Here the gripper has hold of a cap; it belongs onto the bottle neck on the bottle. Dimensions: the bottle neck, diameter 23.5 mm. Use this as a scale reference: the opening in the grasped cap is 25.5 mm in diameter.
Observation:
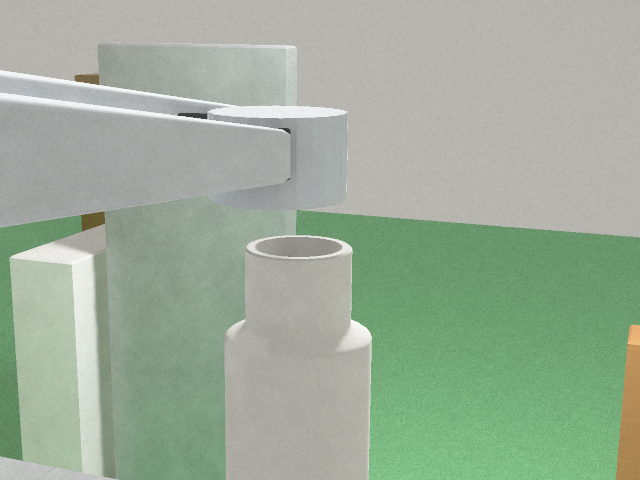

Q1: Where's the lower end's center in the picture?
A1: (278, 197)
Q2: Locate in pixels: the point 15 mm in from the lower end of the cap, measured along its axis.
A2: (278, 127)
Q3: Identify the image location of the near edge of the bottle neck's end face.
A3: (299, 258)
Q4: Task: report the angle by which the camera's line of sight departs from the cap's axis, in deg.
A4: 80 deg
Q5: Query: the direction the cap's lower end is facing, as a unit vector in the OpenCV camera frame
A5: [-0.01, 0.98, 0.22]
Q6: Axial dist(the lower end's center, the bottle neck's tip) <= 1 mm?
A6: no
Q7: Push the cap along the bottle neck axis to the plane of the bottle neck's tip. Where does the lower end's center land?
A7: (278, 247)
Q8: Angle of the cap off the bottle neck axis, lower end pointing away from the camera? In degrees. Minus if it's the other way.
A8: 0
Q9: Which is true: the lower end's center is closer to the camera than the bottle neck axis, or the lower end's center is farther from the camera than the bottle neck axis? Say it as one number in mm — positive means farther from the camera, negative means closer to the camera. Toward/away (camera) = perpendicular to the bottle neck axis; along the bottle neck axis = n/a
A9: -1
